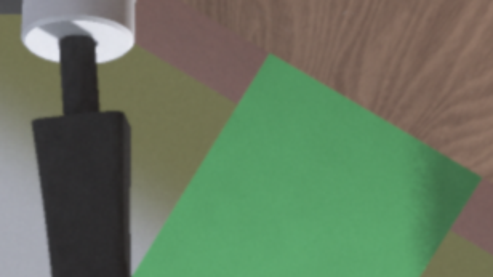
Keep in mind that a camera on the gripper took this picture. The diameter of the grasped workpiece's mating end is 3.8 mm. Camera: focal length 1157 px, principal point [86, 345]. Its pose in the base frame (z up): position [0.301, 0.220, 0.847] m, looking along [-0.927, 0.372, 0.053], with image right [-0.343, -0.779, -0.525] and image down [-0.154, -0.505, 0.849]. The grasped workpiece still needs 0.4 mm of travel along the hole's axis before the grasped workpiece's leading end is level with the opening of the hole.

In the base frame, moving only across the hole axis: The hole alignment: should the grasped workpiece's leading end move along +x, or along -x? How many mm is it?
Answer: -x, 1.3 mm
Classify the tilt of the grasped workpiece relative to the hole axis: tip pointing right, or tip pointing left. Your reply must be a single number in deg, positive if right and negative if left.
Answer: -5
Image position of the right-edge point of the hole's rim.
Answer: [98, 43]
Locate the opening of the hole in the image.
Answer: [77, 43]
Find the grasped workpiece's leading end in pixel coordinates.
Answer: [76, 41]
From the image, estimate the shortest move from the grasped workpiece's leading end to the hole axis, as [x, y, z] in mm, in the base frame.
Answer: [-1.3, 0.4, 0.2]
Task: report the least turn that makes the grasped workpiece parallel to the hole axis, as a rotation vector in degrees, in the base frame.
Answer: [-3, 5, 3]
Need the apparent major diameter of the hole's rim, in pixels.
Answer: 42 px
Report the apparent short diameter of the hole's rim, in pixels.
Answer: 17 px
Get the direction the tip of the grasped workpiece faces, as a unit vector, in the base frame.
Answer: [0.10, 0.58, -0.81]
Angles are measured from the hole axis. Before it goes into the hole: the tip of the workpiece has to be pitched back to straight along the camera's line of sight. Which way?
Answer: Away from the lens
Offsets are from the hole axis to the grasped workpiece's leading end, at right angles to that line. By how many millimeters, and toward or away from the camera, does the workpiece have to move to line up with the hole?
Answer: 1.4 mm away from the camera.
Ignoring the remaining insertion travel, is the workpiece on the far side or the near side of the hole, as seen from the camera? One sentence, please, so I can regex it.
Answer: It is on the near side.
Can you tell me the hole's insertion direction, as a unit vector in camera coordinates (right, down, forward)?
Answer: [0.03, -0.99, 0.15]
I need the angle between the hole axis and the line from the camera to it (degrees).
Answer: 67 deg
